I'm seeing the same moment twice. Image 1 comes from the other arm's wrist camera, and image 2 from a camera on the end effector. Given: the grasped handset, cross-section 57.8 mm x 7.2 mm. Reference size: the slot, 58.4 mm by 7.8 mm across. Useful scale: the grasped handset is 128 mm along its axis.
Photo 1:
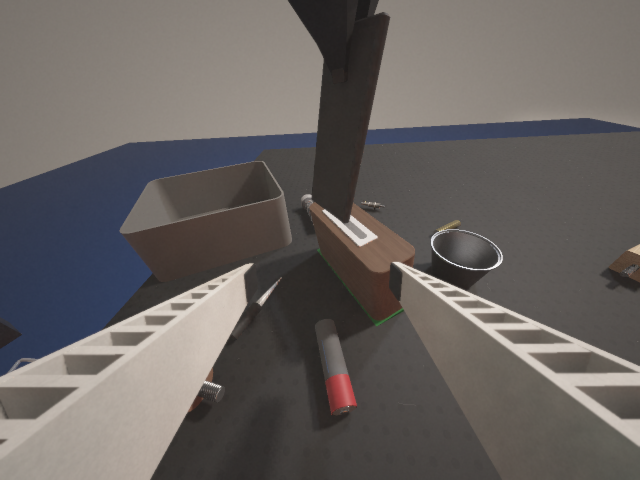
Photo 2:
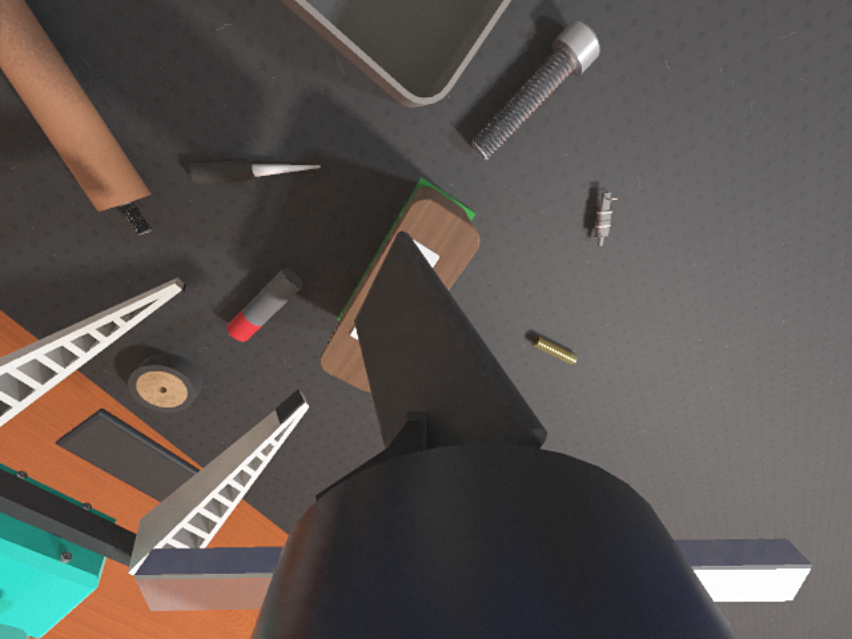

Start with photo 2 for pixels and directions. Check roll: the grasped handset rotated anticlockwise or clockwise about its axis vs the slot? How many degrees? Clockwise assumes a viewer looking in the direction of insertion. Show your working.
Across its tip, its midline runs from (359, 322) to (403, 233)
Matched to the slot, that would run from (355, 321) to (407, 235)
So it's rolled about 5° anticlockwise
Final answer: anticlockwise, 5 deg
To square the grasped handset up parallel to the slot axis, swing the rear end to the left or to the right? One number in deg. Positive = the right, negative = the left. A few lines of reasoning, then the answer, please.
Tip at (380, 280)
50 mm back along its center line: (402, 335)
If it were straight, that would be at (365, 320)
The difference has a component of 40.4 px to the right
At about 2.47 px/mm, that's 40.4 / 2.47 = 16.4 mm
Its rear end leans asin(16.4 / 50) = 19° that way, so its tip points to the left
Final answer: -19
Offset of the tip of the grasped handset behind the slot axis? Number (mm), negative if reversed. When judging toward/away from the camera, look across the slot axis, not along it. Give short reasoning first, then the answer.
Photo 2: tip at (380, 280), slot at (392, 298)
Photo 1: tip at (328, 210), slot at (346, 222)
Let g be the gap along the axis, d the offset away from photo 2's camera, and s the offset to the right in photo 2
s ≈ -9.0 mm
In photo 2 it looks -7.3 mm out along the axis: 0.37 g + 0.93 d + 0.05 s = -7.3
In photo 1 it looks 13.6 mm out along the axis: 0.79 g - 0.45 d + 0.41 s = 13.6
Solving: g = 14.4 mm, d = -13.1 mm
Final answer: -13.1
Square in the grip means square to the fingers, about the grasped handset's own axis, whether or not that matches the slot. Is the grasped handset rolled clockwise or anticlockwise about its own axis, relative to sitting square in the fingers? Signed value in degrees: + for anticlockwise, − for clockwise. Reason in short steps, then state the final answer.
Across its tip, its midline runs from (359, 322) to (403, 233)
Square in the fingers, that would run from (384, 323) to (375, 229)
So it's rolled about 30° clockwise
Final answer: -30
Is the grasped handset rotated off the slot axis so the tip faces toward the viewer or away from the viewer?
toward
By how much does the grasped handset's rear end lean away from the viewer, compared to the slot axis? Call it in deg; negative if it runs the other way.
4
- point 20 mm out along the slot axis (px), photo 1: (344, 204)
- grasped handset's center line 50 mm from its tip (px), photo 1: (336, 154)
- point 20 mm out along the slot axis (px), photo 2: (389, 311)
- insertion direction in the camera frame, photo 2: [0.01, -0.41, 0.91]
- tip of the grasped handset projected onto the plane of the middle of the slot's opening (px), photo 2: (383, 272)
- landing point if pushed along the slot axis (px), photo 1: (330, 222)
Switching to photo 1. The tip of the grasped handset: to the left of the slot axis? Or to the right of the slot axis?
left
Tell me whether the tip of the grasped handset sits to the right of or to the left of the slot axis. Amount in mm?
left, 15.3 mm
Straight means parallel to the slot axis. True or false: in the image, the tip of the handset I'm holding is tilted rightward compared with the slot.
False
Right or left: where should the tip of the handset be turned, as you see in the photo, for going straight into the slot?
right
